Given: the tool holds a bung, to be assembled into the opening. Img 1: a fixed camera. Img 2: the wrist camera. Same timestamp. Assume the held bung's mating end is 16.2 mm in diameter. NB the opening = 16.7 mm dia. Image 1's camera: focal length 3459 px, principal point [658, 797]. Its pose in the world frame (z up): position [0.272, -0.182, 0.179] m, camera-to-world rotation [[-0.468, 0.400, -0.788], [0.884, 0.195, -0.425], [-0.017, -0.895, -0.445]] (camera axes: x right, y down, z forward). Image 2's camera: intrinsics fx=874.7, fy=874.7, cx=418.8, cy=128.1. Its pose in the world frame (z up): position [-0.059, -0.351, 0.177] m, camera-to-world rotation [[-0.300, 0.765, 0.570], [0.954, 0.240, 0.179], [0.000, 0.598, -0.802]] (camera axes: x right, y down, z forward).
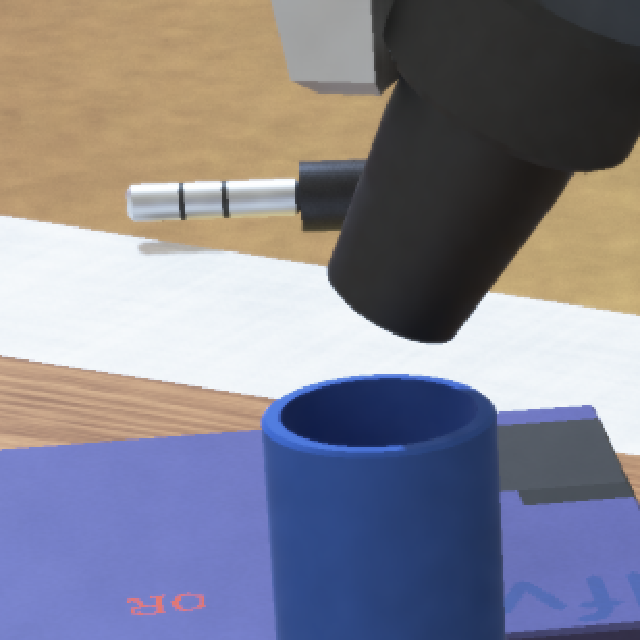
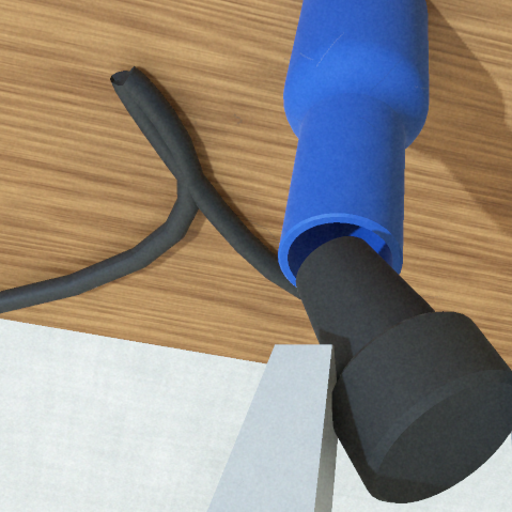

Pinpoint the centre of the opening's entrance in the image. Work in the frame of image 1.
[378, 411]

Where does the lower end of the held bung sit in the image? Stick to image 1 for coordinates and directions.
[392, 299]

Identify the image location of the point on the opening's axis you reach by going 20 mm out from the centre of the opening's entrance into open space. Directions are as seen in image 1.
[365, 180]

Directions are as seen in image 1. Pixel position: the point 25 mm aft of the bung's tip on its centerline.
[526, 52]

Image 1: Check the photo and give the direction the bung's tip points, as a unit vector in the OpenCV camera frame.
[-0.47, 0.73, 0.50]

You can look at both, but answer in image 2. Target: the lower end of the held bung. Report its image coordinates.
[334, 269]

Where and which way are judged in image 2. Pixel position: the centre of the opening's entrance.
[340, 261]

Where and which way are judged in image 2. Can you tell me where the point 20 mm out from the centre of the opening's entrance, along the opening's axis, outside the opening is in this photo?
[330, 363]

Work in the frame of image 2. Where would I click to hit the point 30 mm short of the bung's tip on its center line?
[439, 426]

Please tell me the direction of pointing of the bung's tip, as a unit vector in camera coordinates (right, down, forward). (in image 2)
[-0.50, -0.54, 0.68]

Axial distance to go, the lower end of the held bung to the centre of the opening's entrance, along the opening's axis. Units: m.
0.008 m

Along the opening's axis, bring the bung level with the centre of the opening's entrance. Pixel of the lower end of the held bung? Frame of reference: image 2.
[338, 232]

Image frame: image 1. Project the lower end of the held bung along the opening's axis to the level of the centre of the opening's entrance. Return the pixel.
[397, 386]

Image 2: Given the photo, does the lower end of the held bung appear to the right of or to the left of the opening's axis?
Left

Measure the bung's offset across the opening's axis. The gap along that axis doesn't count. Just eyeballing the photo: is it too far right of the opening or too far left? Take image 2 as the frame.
It's too far left.

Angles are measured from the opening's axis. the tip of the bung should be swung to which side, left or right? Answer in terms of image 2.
right

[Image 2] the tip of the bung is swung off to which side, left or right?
left

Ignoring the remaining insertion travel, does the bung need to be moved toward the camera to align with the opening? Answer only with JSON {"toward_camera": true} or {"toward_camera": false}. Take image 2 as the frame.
{"toward_camera": false}

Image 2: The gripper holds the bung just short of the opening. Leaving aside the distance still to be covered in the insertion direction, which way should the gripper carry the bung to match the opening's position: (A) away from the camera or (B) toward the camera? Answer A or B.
A
